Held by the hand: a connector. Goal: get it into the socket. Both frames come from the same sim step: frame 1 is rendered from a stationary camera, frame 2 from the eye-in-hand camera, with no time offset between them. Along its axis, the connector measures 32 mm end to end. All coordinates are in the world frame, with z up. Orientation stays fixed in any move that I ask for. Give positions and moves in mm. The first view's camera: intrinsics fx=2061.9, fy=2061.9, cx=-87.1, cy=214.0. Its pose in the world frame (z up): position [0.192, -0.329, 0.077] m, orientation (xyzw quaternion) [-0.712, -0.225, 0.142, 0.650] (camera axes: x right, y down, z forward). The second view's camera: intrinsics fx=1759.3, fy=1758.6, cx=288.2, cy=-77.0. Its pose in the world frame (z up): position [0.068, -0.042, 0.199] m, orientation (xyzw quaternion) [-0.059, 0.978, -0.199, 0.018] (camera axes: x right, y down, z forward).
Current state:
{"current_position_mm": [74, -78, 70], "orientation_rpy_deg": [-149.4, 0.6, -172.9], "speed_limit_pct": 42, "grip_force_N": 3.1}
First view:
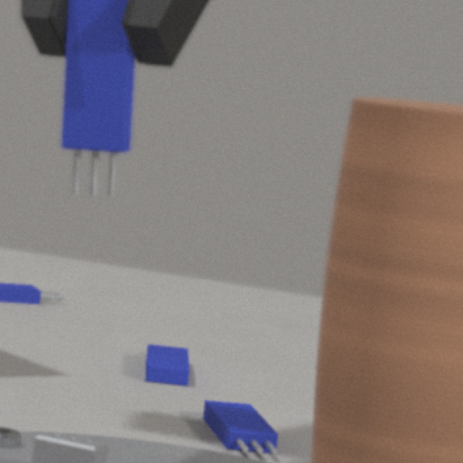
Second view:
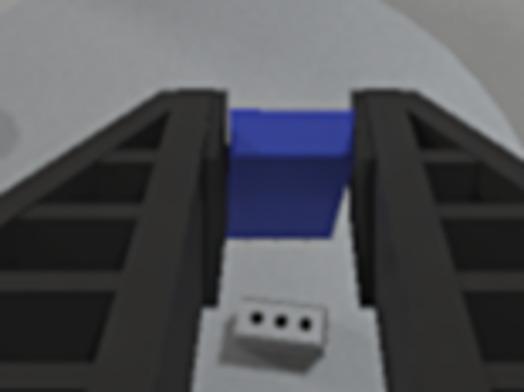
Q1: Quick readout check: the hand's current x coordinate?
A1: 74
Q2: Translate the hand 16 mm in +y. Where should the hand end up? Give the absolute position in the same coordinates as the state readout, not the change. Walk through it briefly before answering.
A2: Now at [74, -78, 70]
Move by [0, 16, 0]
x: 74 + 0 = 74
y: -78 + 16 = -62
z: 70 + 0 = 70
=> [74, -62, 70]
